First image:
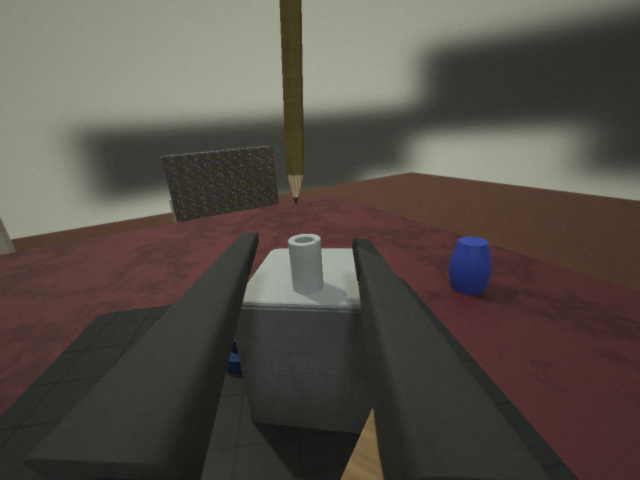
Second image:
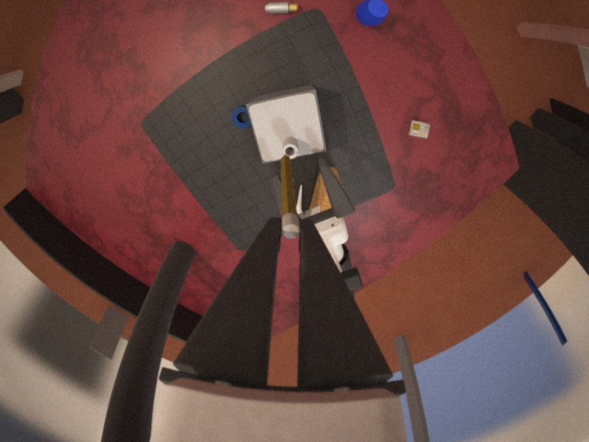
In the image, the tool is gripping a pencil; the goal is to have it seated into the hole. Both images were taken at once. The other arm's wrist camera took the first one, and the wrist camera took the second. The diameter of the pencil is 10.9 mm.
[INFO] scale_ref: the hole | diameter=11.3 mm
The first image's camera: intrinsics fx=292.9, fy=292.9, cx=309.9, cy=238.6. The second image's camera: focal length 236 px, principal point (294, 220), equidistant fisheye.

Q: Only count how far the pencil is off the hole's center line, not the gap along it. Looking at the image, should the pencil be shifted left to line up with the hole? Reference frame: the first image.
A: No
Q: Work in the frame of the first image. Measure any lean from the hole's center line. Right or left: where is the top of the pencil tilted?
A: right
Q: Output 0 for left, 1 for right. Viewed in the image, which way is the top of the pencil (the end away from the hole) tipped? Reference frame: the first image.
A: 1
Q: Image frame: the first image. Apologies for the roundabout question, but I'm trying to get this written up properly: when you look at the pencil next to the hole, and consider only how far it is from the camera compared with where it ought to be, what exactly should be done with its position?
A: Move it closer to the camera
